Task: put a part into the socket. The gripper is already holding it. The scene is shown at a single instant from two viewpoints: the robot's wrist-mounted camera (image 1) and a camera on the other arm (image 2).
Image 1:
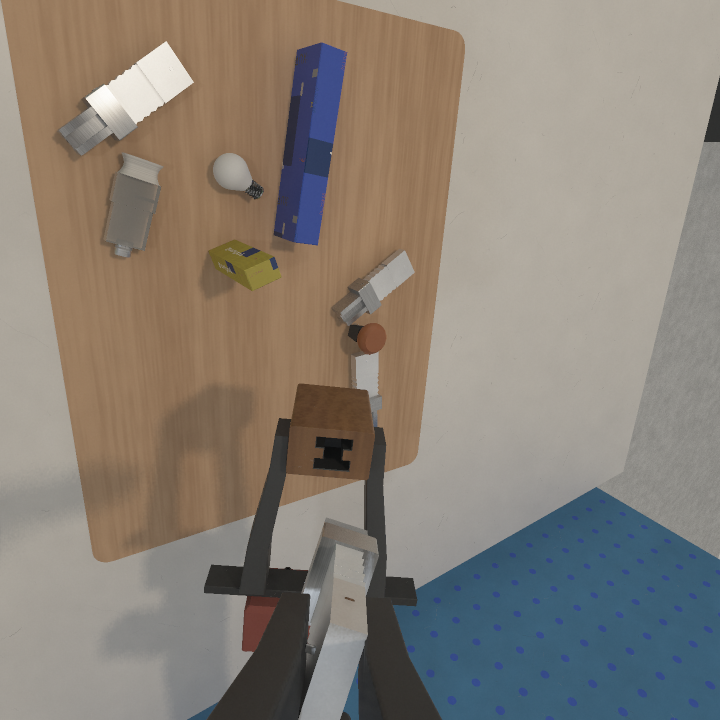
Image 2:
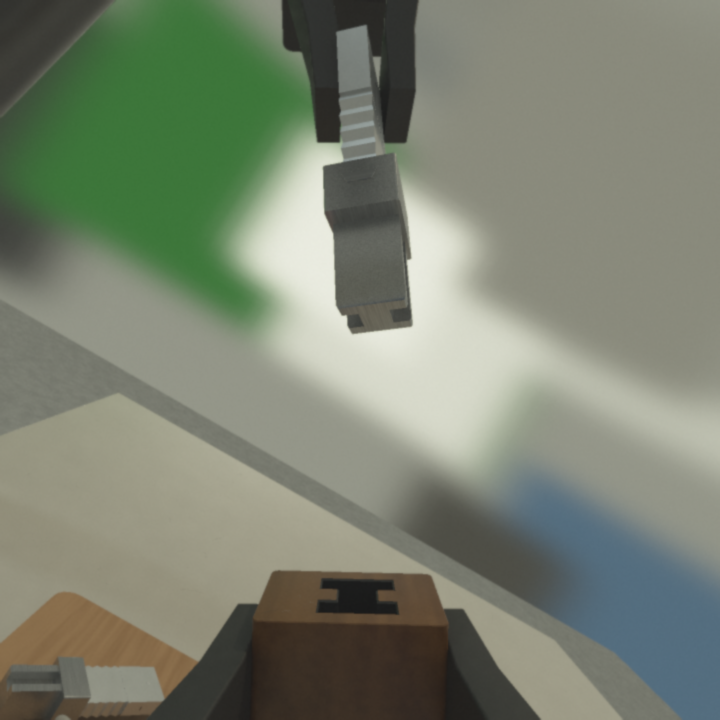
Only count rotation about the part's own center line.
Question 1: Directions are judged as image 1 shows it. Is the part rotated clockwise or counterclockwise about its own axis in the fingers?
clockwise

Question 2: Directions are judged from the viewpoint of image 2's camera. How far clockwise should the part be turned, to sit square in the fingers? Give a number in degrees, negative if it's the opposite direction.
14

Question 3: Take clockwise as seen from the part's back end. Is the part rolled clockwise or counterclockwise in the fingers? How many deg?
14° clockwise

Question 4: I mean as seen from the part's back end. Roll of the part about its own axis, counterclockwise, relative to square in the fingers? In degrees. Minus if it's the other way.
-14
